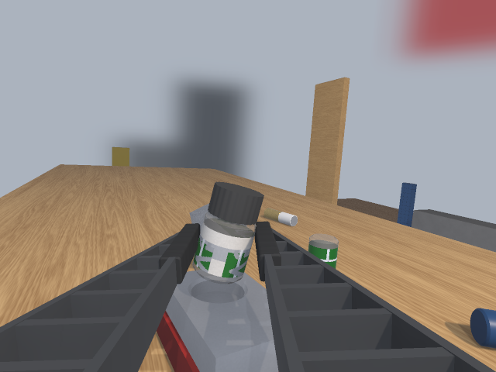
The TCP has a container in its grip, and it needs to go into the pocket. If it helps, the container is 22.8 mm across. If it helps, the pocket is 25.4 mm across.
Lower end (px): [216, 273]
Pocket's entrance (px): [218, 288]
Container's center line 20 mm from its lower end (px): [228, 230]
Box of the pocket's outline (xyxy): [191, 276, 244, 301]
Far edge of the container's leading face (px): [217, 264]
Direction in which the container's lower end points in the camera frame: [-0.26, 0.96, 0.13]
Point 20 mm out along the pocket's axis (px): [220, 247]
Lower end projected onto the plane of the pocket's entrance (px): [215, 298]
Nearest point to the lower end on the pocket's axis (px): [219, 264]
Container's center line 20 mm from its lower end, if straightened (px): [219, 229]

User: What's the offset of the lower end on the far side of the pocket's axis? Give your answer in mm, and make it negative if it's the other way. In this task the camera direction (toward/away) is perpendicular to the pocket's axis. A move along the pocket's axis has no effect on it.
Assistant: -11

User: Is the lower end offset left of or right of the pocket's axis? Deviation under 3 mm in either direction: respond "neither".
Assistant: neither

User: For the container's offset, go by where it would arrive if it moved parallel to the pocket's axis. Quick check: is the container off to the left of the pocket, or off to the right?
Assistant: It's off to the left.

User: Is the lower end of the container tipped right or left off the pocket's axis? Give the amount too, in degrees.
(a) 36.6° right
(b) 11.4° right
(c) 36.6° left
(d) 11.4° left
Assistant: d

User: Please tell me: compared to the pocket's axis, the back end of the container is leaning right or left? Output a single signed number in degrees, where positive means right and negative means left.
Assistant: 11.4

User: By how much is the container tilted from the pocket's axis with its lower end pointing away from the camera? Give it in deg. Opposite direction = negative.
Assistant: 1.3

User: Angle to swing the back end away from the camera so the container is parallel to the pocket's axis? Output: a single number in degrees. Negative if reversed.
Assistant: 1.3
